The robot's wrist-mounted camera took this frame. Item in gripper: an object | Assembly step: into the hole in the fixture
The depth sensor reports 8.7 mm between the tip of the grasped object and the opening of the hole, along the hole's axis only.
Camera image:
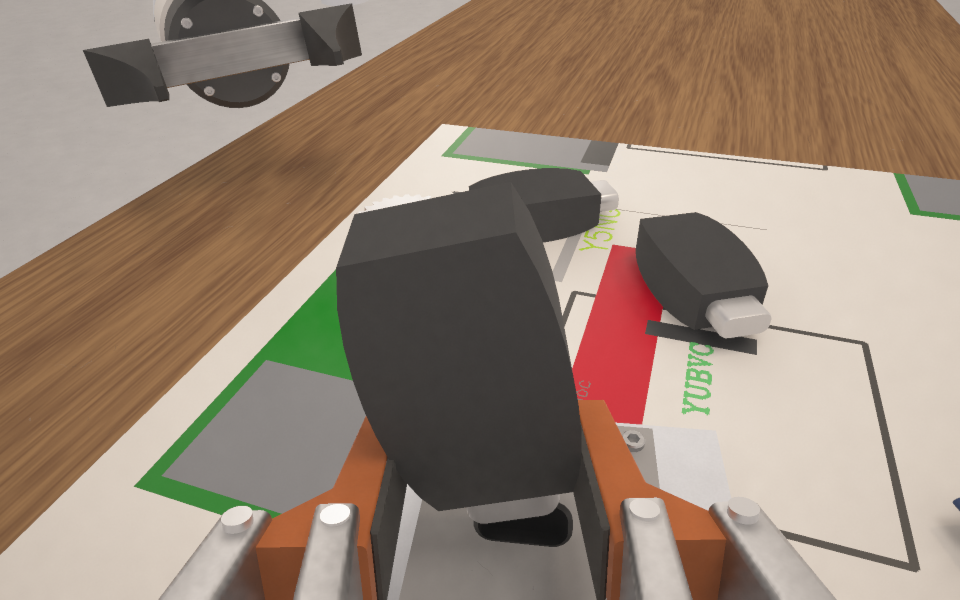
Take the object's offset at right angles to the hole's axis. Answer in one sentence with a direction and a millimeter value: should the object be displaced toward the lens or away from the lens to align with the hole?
It should be displaced 1 mm away from the lens.
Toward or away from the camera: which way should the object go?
Away from the camera
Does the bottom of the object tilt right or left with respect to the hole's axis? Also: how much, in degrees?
Right, 11°
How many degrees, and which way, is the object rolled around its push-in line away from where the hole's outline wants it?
8° counterclockwise.
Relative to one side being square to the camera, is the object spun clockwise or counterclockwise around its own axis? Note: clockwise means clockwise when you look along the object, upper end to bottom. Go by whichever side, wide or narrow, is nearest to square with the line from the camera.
Clockwise
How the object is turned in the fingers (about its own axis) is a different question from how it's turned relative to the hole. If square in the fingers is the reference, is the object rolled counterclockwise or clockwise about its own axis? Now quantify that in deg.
0°
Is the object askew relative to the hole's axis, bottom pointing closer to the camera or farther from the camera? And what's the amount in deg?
0°
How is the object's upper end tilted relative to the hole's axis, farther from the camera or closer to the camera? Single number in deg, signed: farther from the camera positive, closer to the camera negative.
0
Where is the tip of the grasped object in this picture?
(513, 501)
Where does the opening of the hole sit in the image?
(523, 520)
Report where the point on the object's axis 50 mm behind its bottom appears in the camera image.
(460, 327)
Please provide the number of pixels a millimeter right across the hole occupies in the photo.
4.3
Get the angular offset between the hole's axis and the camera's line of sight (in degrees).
34°
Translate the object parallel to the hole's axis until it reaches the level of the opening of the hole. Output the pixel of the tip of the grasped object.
(513, 524)
